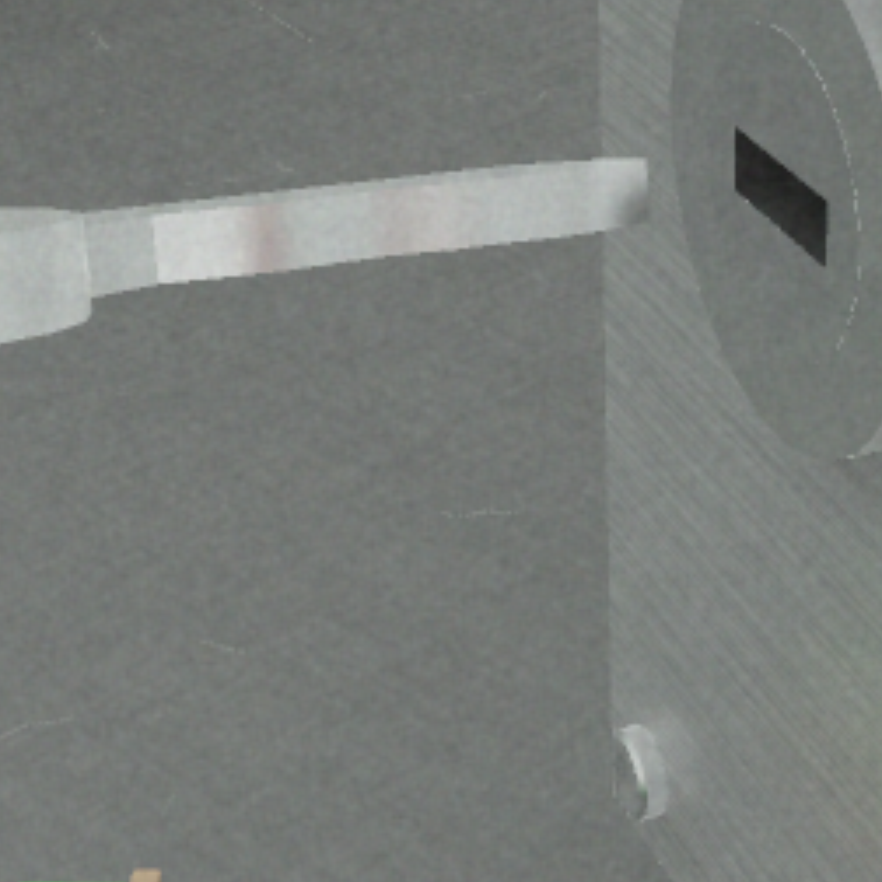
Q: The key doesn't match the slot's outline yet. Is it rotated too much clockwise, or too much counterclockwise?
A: It's rotated too much counterclockwise.
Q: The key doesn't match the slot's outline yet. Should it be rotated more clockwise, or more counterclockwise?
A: It should be rotated more clockwise.
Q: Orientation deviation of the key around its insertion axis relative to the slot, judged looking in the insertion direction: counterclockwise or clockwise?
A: counterclockwise
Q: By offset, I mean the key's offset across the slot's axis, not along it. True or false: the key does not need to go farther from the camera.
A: False
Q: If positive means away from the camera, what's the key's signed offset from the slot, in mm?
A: -0.6 mm
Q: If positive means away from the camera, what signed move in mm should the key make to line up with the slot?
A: +0.6 mm
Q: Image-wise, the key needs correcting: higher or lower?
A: Lower
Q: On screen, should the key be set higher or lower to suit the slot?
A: lower
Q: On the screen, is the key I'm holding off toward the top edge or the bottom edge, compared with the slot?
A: top
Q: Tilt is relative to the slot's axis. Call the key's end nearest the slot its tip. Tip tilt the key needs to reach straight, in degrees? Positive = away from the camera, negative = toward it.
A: -13°
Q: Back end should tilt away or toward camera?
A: away
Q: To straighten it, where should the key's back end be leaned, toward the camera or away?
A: It should be leaned away from the camera.
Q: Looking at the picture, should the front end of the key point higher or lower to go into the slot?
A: higher
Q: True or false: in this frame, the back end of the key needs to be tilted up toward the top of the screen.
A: False
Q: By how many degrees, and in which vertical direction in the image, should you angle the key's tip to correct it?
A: 3° up
